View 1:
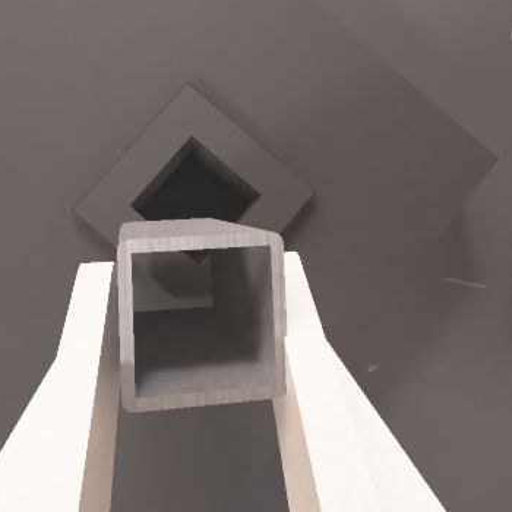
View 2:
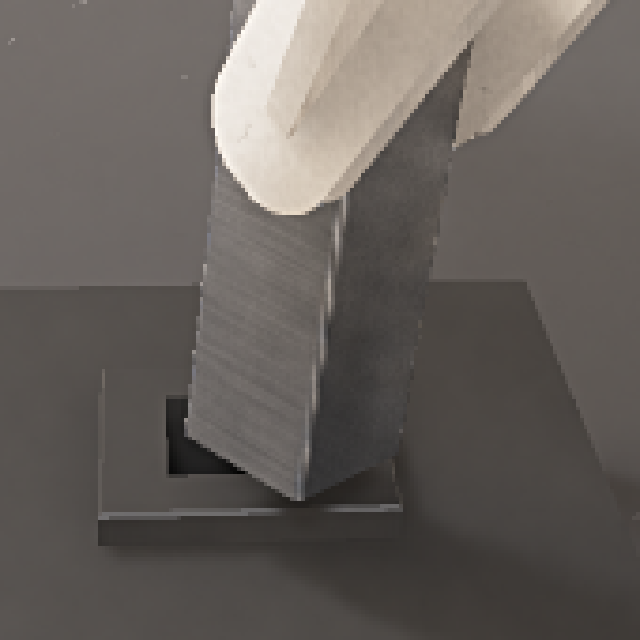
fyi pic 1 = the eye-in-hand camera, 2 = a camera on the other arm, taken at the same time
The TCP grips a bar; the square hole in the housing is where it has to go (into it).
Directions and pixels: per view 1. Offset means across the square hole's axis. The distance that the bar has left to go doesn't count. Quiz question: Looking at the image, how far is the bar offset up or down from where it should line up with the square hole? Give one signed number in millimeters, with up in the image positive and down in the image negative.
-11.1 mm
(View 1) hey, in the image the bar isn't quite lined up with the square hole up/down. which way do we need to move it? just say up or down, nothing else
up
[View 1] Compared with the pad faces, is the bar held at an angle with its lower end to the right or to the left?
Left
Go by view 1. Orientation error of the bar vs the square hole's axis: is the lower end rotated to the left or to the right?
Left
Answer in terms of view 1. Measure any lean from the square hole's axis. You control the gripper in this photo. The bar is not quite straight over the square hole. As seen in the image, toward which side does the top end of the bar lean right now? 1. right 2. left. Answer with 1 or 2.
1
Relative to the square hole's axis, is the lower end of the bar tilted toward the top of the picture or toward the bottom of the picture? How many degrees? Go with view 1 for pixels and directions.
Up, 4 degrees
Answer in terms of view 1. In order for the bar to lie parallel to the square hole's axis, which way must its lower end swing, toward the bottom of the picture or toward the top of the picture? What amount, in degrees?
Down, 4 degrees
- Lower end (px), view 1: (170, 268)
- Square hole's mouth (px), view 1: (196, 200)
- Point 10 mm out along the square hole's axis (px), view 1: (197, 195)
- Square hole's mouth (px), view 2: (243, 433)
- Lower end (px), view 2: (292, 441)
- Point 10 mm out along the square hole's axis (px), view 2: (243, 345)
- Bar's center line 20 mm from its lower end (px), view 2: (320, 250)
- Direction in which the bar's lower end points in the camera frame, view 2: [-0.13, 0.85, 0.51]
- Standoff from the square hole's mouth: 5.4 mm
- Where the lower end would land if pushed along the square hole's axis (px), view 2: (291, 490)
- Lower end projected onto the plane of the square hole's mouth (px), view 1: (170, 267)
